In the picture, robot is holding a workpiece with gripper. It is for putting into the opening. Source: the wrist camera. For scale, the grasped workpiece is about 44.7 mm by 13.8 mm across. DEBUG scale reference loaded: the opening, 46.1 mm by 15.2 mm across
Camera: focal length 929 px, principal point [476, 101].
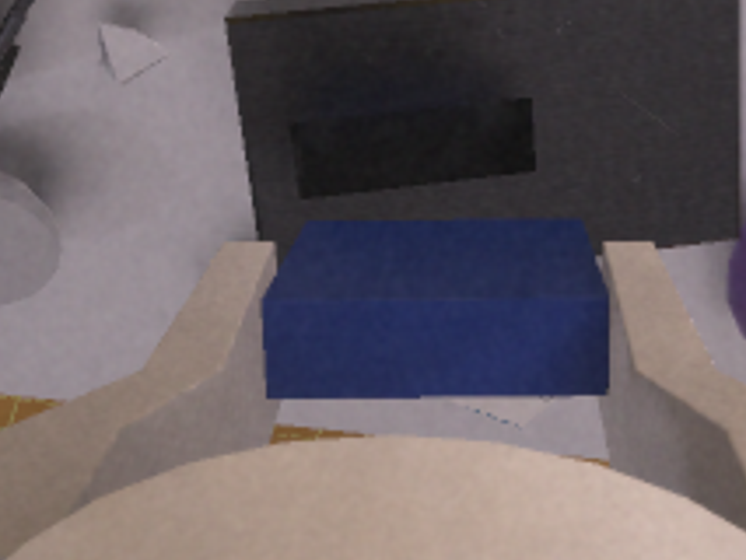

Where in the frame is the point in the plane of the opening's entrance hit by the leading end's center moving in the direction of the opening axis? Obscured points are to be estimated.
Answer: [429, 196]
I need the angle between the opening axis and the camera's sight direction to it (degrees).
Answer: 18.5°
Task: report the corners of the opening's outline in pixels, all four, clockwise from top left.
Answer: [288, 123], [531, 97], [536, 171], [299, 199]
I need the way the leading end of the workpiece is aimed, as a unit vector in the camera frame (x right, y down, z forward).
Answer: [0.00, -0.18, 0.98]
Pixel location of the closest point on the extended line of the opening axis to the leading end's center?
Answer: [428, 204]
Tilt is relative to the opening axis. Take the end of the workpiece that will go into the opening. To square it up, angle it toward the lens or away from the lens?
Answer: Toward the lens
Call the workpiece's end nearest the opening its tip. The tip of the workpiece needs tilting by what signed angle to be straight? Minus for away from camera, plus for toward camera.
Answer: +6.4°
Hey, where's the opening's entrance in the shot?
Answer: [415, 148]
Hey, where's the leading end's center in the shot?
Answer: [444, 259]
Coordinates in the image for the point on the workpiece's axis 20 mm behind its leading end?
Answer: [440, 308]
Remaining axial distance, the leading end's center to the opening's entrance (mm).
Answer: 29 mm
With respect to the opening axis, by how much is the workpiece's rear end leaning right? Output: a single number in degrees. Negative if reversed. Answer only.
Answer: -6.6
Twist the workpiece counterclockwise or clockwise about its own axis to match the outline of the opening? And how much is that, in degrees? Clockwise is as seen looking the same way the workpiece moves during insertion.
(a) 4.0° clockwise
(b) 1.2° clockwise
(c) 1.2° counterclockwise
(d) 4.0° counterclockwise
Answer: d
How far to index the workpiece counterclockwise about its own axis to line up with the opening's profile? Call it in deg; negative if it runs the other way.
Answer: 4.0
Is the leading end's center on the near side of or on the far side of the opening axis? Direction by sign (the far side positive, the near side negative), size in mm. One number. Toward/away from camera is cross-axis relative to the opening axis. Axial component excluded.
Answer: 10
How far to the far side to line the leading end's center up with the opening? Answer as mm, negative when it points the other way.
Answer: -10
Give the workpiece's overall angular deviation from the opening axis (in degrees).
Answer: 9.2°
